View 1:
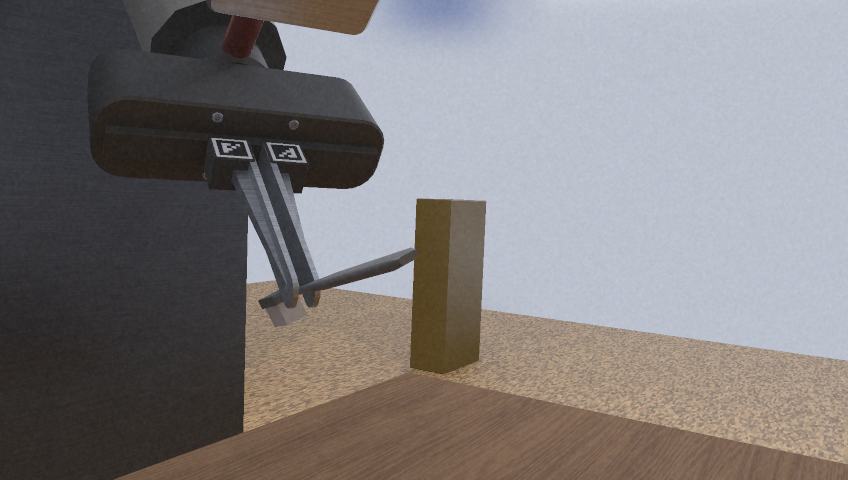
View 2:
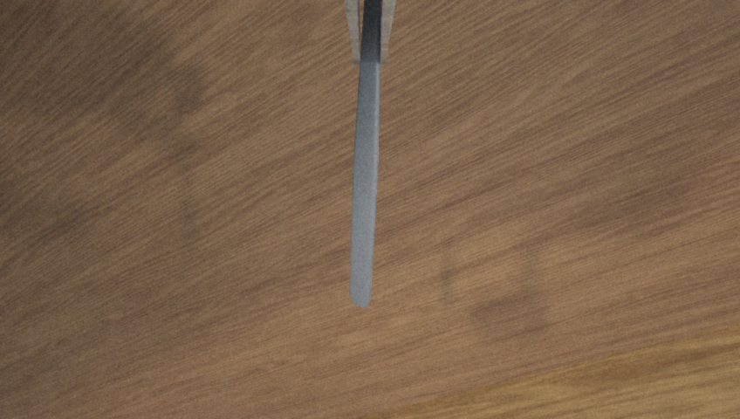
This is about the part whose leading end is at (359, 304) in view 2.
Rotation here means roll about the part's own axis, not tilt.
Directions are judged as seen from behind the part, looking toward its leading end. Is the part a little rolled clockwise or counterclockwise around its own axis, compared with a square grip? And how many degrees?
26° clockwise
